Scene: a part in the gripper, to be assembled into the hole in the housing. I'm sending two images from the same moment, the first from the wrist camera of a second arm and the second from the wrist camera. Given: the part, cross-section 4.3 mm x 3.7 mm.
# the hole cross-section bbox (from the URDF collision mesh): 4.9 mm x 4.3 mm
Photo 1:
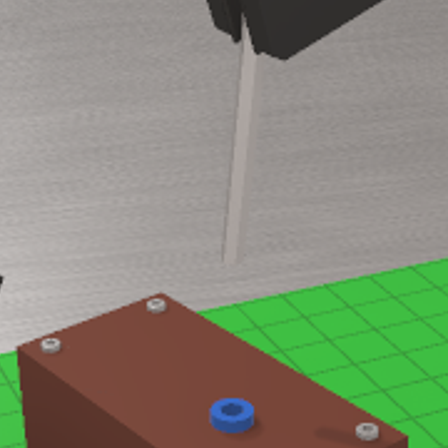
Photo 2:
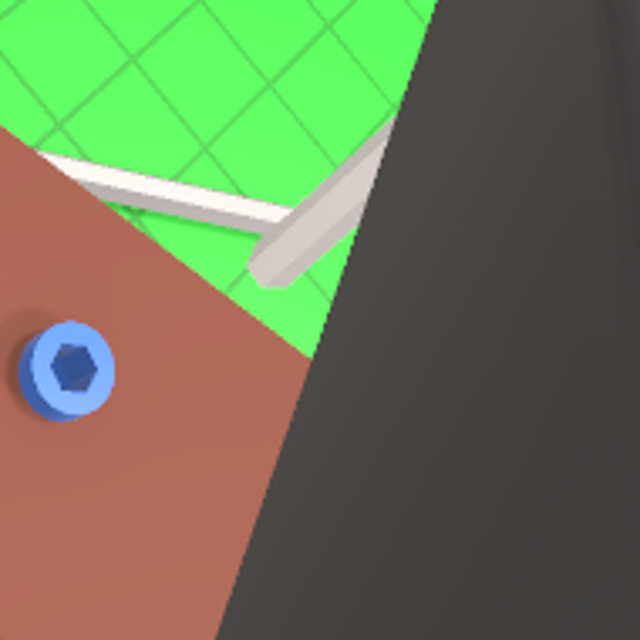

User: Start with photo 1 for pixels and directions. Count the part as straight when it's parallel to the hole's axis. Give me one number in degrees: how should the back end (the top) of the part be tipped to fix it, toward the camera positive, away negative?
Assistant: -8°
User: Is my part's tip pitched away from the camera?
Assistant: Yes.
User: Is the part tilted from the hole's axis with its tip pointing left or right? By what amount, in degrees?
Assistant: Left, 5 deg
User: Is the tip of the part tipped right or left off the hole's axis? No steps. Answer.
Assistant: Left
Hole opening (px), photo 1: [232, 409]
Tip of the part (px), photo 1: [232, 260]
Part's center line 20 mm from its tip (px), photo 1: [241, 162]
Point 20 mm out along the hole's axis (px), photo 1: [232, 318]
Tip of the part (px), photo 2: [268, 267]
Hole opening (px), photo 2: [74, 368]
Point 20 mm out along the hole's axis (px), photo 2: [190, 309]
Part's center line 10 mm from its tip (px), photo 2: [325, 217]
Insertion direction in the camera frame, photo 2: [-0.62, 0.43, 0.65]
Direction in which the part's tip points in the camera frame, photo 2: [-0.51, 0.54, 0.67]
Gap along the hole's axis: 31.8 mm
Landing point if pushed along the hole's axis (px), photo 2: [74, 365]
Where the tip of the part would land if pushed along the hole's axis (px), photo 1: [231, 410]
